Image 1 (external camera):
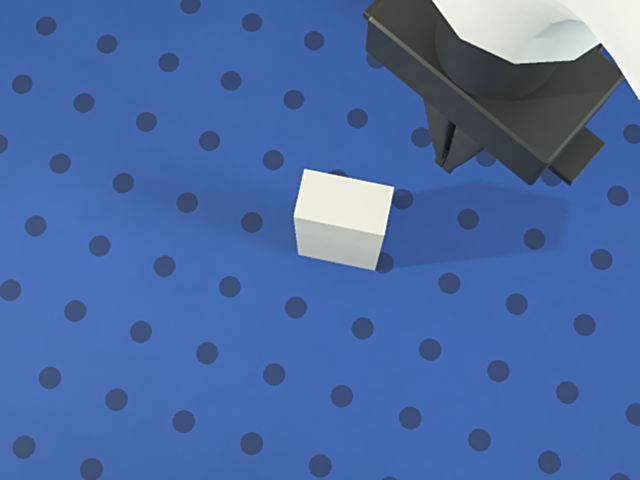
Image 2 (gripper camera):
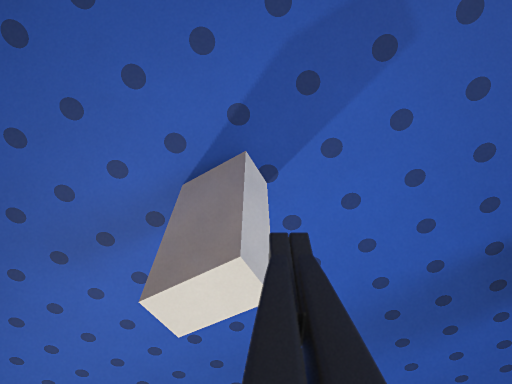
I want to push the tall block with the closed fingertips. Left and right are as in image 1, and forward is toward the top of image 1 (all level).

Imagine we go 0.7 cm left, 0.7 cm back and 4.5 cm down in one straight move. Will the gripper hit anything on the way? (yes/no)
no
